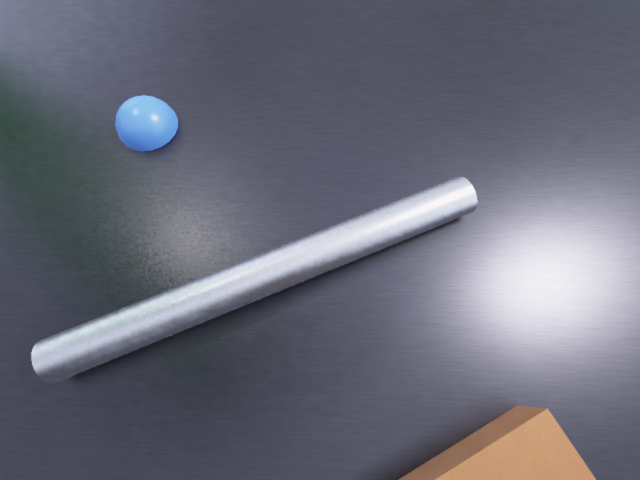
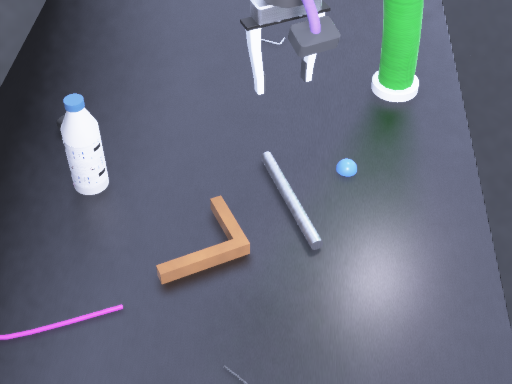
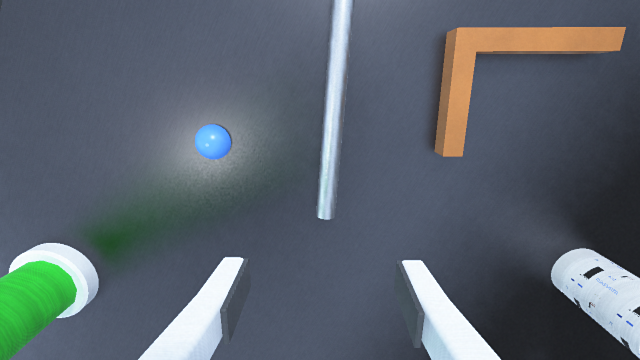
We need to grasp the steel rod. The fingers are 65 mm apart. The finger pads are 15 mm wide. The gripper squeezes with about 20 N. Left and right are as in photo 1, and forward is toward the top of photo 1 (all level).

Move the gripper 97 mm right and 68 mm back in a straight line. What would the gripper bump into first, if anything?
Nothing
